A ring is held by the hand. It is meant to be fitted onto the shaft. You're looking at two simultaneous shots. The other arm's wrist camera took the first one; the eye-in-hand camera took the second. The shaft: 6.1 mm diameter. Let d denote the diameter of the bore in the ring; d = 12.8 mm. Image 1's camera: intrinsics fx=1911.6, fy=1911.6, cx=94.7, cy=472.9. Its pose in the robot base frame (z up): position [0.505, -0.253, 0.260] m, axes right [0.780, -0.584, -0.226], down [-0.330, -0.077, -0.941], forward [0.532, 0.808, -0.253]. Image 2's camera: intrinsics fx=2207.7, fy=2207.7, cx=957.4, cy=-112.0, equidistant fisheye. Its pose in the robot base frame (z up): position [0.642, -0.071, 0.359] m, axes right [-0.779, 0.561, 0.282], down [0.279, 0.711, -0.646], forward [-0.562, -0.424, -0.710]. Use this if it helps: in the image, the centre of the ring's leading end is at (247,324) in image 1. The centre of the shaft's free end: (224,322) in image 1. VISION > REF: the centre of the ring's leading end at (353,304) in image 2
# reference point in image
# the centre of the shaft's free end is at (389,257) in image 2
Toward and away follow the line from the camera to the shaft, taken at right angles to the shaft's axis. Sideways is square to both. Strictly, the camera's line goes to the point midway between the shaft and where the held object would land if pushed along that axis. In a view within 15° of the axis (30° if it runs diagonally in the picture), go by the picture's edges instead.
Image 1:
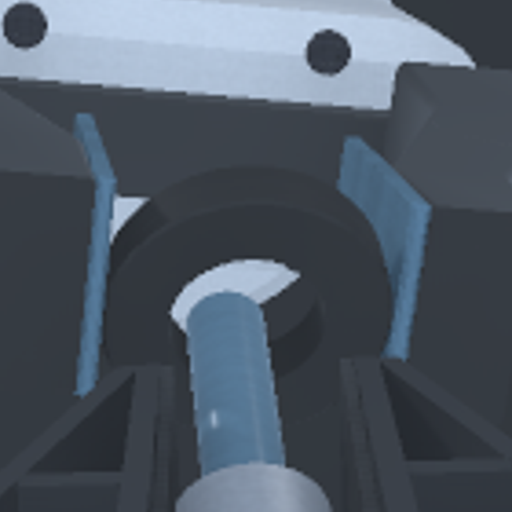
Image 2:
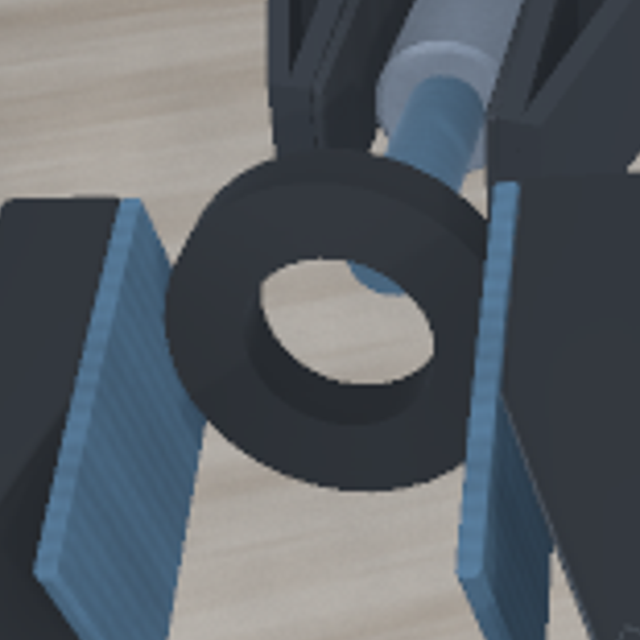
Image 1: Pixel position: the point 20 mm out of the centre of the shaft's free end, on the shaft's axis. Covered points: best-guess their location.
(207,181)
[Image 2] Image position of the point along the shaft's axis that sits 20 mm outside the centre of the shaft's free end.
(327,422)
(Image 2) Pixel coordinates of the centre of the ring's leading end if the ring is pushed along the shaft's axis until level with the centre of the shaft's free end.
(361,284)
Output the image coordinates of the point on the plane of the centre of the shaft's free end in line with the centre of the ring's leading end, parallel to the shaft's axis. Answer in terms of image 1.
(250,344)
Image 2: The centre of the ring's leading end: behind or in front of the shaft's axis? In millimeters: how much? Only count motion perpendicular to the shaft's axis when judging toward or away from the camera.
behind, 2.9 mm
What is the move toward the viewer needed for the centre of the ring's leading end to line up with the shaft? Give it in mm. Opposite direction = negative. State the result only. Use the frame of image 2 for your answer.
2.9
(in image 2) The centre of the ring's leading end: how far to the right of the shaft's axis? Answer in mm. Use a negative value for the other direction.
-1.1
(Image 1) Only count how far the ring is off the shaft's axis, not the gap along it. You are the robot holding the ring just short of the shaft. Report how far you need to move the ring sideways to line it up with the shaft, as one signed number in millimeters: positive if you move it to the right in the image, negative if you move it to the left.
-1.7 mm
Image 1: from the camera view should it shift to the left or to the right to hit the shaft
to the left
